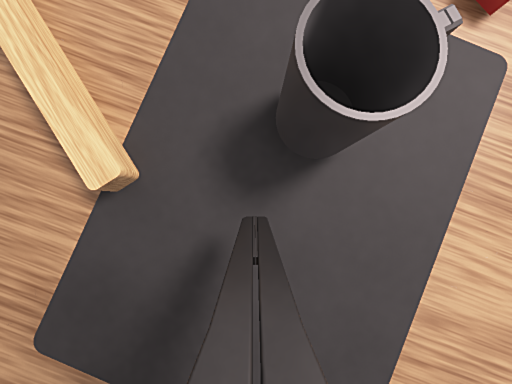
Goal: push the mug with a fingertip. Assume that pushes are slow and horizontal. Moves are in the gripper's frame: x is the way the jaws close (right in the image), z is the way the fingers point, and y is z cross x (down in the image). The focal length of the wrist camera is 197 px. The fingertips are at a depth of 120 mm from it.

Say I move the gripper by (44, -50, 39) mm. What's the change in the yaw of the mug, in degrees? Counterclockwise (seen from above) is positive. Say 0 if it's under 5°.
0

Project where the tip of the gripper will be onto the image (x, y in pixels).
(323, 115)
